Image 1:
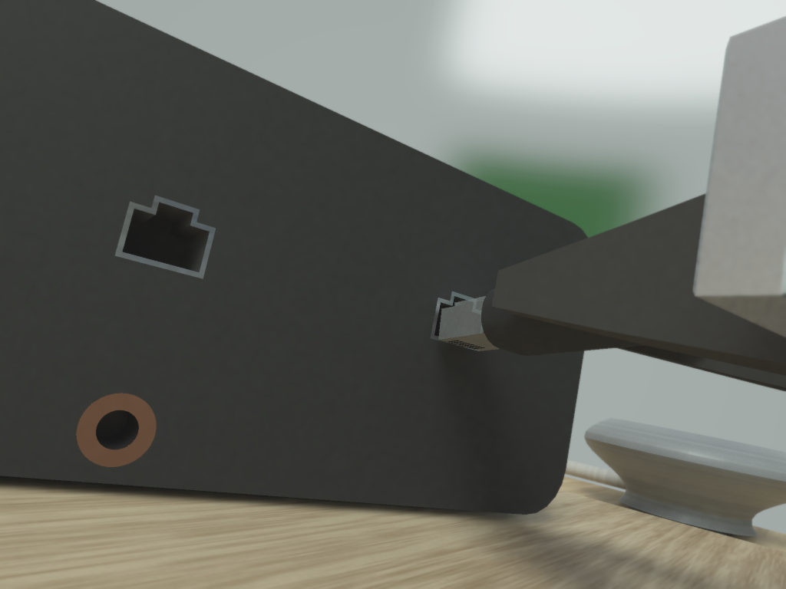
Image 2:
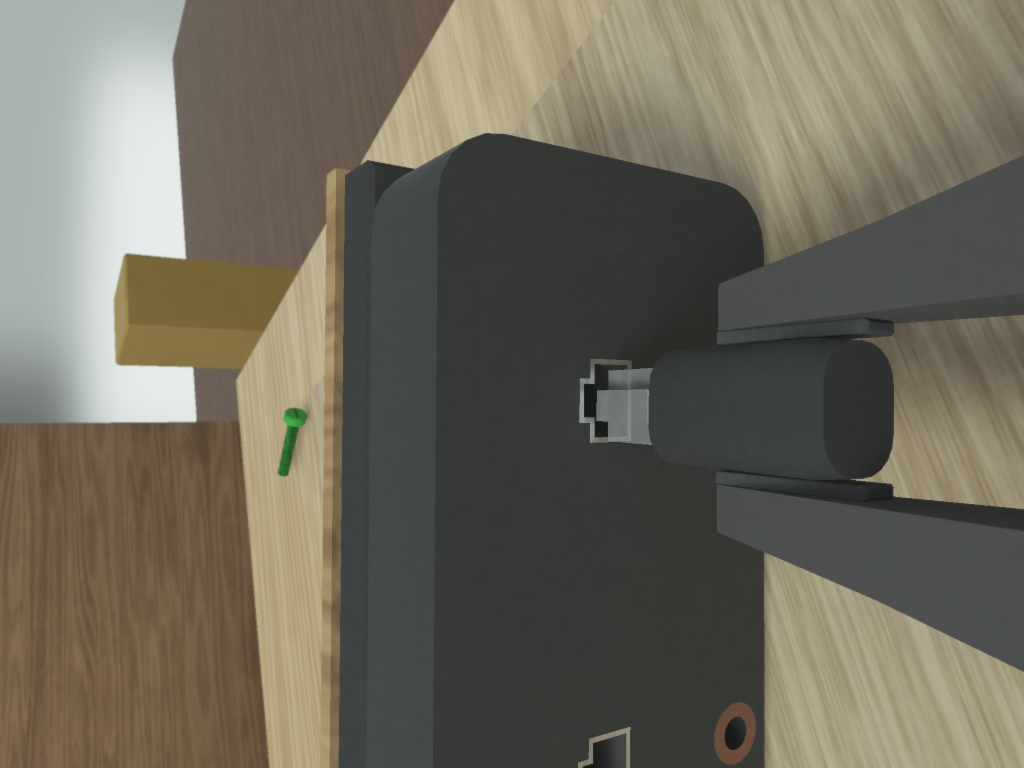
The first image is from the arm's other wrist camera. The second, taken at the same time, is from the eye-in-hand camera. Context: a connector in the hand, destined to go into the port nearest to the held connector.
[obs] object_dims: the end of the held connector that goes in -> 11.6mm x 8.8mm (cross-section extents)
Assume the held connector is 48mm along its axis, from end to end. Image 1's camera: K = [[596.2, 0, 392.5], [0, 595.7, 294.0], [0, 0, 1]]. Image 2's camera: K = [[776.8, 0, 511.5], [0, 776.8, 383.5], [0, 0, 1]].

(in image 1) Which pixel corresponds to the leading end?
[460, 330]

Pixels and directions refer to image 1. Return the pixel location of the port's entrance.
[459, 325]

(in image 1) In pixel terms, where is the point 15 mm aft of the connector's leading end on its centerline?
[511, 322]

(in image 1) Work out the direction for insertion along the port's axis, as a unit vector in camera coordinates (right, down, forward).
[-0.54, 0.01, 0.84]

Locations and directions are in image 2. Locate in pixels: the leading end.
[624, 406]

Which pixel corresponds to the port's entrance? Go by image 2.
[610, 400]

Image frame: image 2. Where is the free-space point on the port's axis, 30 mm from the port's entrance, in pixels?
[753, 401]

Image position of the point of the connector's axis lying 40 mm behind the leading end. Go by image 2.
[806, 408]

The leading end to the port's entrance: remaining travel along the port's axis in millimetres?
2 mm

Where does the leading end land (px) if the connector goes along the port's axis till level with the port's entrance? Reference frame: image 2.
[617, 405]

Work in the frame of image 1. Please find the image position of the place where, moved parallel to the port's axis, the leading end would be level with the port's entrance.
[454, 330]

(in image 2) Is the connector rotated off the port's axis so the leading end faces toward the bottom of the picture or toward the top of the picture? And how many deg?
0 degrees

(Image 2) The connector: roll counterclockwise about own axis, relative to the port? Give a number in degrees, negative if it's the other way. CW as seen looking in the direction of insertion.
-1

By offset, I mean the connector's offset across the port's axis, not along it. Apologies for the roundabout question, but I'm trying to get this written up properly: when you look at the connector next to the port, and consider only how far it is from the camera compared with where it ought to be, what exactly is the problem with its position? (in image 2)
It's too far from the camera

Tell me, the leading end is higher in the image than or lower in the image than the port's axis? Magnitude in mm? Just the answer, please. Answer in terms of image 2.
lower, 1 mm

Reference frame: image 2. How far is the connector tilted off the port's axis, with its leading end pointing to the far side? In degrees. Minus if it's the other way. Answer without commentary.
8

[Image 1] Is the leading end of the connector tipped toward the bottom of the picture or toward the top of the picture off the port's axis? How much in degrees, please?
down, 8 degrees

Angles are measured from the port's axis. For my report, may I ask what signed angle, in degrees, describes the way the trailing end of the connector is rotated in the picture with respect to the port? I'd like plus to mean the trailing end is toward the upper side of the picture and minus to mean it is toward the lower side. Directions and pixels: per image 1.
+8°
